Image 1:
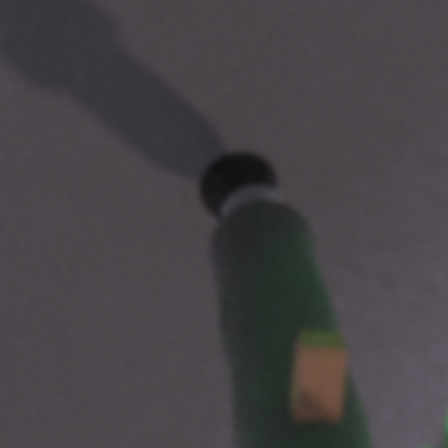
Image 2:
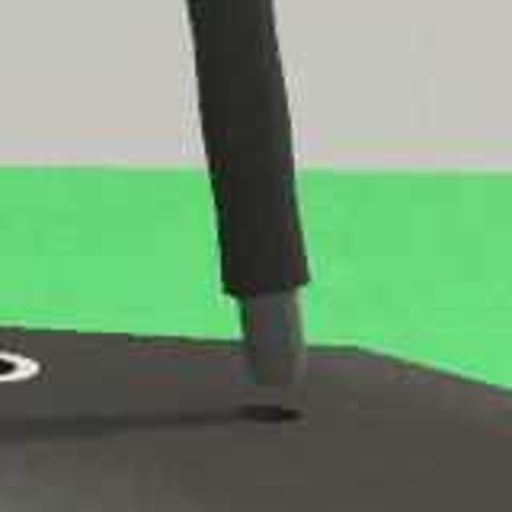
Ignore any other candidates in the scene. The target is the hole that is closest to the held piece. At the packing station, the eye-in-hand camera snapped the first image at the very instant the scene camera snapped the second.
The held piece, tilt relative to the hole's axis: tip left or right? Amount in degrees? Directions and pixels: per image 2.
10° right
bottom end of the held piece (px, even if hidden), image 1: (253, 212)
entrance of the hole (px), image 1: (238, 187)
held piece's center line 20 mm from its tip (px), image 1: (272, 302)
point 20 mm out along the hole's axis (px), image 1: (268, 313)
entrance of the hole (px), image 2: (265, 413)
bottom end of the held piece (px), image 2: (278, 381)
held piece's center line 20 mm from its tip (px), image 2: (252, 176)
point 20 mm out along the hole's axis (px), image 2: (278, 208)
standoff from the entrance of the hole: 3 mm
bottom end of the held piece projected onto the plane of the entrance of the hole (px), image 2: (276, 412)
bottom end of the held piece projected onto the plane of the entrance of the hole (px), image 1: (249, 194)
